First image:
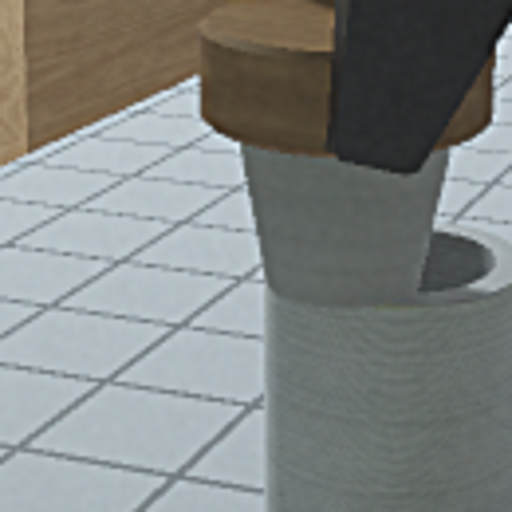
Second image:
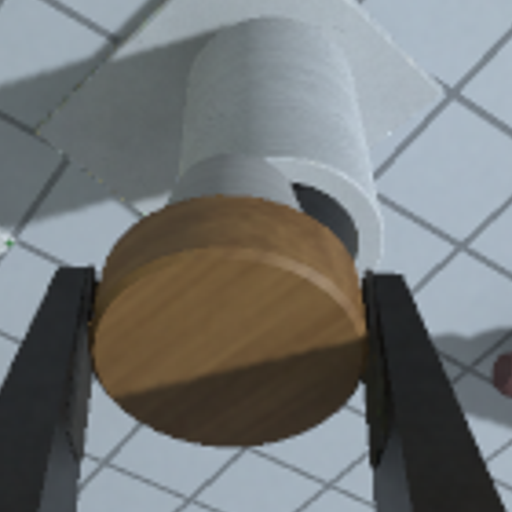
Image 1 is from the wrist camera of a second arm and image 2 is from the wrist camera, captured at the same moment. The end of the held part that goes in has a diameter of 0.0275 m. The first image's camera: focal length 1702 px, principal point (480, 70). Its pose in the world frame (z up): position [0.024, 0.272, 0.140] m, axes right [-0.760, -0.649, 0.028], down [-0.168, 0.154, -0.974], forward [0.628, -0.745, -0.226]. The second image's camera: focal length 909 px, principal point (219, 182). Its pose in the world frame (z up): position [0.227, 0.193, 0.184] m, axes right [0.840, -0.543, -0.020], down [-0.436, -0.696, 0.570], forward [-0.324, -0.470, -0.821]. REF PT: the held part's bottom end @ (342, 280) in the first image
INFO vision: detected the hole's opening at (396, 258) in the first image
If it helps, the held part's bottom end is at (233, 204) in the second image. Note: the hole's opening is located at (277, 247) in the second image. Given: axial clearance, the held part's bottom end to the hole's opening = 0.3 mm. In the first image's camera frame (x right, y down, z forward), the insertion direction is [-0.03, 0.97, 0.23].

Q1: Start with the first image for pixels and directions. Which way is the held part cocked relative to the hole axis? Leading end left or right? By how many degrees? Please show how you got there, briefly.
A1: Leading end at (342, 280)
10 mm back along its center line: (344, 209)
If it were straight, that would be at (343, 209)
The difference has a component of 1.0 px right
At about 7.52 px/mm, that's 1.0 / 7.52 = 0.1 mm
Its rear end leans asin(0.1 / 10) = 1° that way, so its leading end points left
Final answer: left, 1°

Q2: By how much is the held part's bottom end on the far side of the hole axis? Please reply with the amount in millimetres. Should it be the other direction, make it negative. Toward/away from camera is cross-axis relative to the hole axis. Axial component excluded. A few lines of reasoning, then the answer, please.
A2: The first image: leading end at (342, 280), hole at (396, 258)
The second image: leading end at (233, 204), hole at (277, 247)
Let g be the gap along the axis, d the offset away from the first image's camera, and s the offset to the right in the first image
s ≈ -7.4 mm
In the first image it looks -3.0 mm out along the axis: 0.94 g + 0.33 d + 0.01 s = -3.0
In the second image it looks -7.1 mm across the axis (right is positive): 0.95 d - 0.3 s = -7.1
Solving: g = 0.3 mm, d = -9.8 mm
Final answer: -9.8

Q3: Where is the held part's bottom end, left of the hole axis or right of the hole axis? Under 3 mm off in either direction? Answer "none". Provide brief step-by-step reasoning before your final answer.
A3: Leading end at (342, 280), hole at (396, 258)
Gap along the axis ≈ 0.3 mm
Pushed straight in, it lands at (342, 282)
Its miss has a component of 53.6 px left
Scale that way ≈ 7.27 px/mm
Offset = 53.6 / 7.27 = 7.4 mm
Final answer: left
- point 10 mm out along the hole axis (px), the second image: (279, 285)
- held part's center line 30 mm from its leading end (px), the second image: (228, 330)
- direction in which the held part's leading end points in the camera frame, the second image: [0.04, -0.58, 0.82]
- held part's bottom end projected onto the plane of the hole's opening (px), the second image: (233, 203)

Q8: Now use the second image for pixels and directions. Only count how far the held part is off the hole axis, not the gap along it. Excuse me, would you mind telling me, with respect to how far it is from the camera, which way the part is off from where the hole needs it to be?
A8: Too near the camera

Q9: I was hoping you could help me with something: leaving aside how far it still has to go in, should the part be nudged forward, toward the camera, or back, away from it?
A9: back
